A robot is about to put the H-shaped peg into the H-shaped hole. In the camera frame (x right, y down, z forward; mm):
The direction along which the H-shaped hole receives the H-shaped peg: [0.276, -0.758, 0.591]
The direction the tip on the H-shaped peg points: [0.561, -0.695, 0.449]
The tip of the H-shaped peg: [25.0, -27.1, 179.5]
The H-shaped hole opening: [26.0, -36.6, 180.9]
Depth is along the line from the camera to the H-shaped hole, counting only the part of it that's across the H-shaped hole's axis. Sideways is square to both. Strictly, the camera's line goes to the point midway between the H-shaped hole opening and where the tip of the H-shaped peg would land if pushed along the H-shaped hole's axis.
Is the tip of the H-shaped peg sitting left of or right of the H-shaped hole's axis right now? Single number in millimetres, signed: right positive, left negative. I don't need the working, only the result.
1.7
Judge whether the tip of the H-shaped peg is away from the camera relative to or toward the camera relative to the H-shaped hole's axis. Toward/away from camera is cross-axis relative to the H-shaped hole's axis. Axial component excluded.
Away
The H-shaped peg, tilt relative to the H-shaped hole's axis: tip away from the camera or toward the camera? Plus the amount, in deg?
6.4° toward
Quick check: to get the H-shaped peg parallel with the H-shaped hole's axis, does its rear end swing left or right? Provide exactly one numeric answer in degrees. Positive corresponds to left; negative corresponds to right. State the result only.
-17.6
